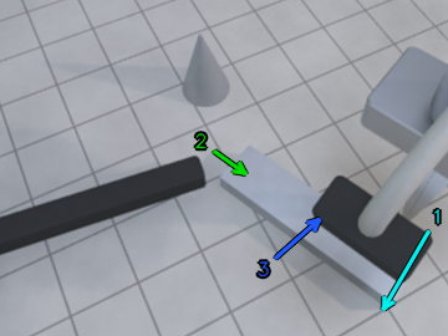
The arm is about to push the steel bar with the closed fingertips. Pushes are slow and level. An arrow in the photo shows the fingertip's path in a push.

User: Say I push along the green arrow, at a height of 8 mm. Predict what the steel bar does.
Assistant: It slides along with almost no turn.
